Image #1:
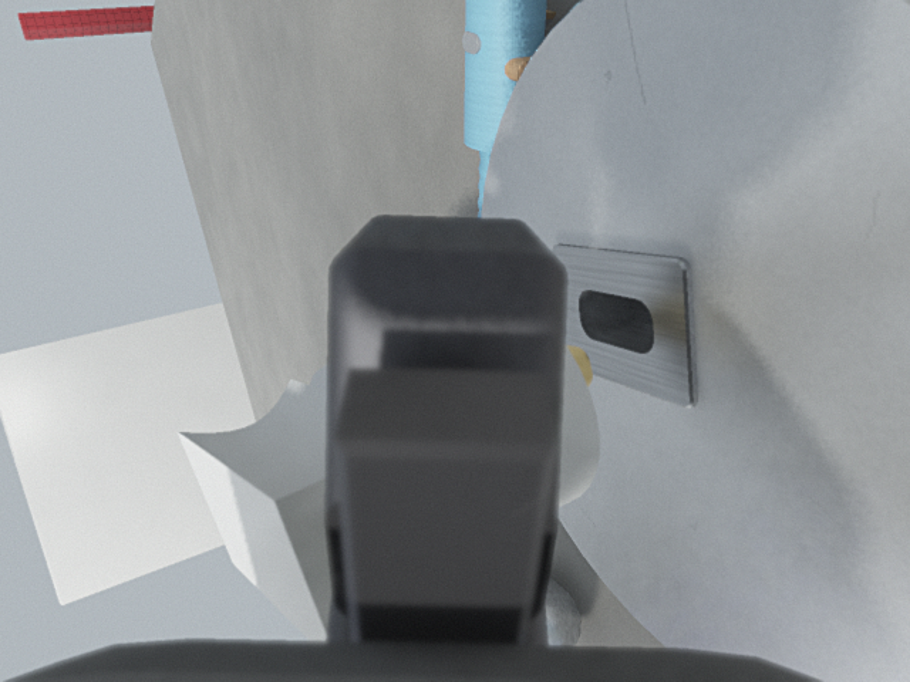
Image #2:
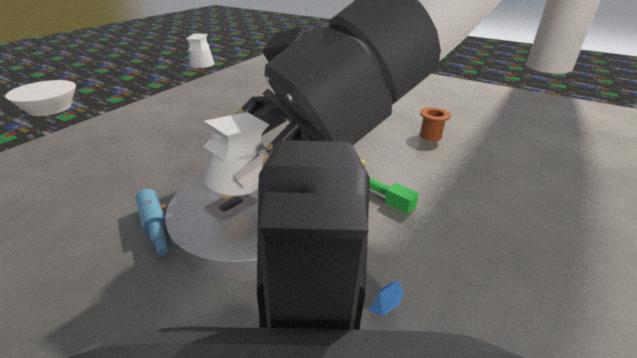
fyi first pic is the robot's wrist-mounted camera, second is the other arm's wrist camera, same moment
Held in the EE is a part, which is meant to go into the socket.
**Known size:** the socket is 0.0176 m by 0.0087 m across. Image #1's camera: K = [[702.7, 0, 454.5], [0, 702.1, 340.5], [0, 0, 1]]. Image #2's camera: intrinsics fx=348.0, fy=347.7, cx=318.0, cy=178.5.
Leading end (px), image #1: (555, 361)
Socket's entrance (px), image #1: (613, 320)
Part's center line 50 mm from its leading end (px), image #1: (258, 533)
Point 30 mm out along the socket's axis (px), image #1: (446, 373)
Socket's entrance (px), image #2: (231, 203)
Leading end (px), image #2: (231, 193)
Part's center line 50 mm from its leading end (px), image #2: (237, 124)
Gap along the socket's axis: 11.2 mm
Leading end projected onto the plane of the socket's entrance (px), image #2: (233, 206)
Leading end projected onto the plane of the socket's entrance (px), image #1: (612, 342)
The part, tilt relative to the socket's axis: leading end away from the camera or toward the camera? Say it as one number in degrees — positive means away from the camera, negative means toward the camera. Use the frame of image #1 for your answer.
+7
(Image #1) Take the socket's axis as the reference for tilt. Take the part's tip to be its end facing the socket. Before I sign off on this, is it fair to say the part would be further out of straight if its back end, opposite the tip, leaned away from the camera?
No
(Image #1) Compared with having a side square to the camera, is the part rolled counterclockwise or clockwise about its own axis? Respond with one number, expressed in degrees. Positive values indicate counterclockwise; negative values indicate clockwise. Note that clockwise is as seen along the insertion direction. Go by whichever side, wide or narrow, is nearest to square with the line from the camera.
-27
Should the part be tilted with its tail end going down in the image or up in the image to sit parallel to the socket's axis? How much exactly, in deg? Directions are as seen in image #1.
Up, 9°
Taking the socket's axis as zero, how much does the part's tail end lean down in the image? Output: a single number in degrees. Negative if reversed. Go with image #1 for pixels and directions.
+9
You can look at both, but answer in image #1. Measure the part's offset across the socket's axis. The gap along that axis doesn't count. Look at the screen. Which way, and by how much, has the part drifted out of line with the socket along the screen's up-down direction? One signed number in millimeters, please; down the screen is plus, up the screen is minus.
+3.2 mm
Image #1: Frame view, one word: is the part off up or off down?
down
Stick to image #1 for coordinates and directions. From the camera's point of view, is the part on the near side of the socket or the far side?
The far side.
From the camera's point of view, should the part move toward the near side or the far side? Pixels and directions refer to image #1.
Toward the near side.
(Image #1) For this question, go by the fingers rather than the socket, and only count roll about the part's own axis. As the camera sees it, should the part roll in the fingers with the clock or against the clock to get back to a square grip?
with the clock
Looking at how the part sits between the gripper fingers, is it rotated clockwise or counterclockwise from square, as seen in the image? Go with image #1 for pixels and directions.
Counterclockwise
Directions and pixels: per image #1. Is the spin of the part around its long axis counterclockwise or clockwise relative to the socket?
Counterclockwise
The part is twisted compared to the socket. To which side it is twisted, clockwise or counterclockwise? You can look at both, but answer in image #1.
Counterclockwise
